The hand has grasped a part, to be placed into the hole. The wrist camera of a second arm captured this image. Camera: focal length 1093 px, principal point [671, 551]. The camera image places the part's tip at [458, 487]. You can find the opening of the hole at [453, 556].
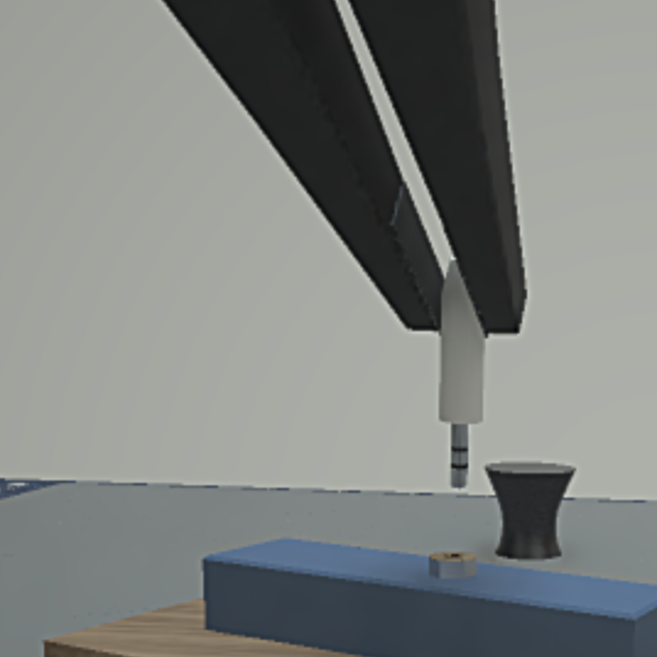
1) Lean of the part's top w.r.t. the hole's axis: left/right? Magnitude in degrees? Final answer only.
1° right

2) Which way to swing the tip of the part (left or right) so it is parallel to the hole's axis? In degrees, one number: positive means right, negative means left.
1

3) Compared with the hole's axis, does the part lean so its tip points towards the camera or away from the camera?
Away

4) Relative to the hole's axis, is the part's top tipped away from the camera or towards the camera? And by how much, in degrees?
6° towards

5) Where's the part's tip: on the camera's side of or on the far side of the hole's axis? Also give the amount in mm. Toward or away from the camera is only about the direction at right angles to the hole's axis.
Unclear from this view: somewhere between 5 mm to the camera's side and 6 mm to the far side. A closer look or another angle would help.
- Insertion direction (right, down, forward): [-0.04, 0.98, 0.19]
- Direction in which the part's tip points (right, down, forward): [-0.09, 0.95, 0.29]

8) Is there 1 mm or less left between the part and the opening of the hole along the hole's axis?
No
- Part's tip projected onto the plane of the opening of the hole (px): [458, 553]
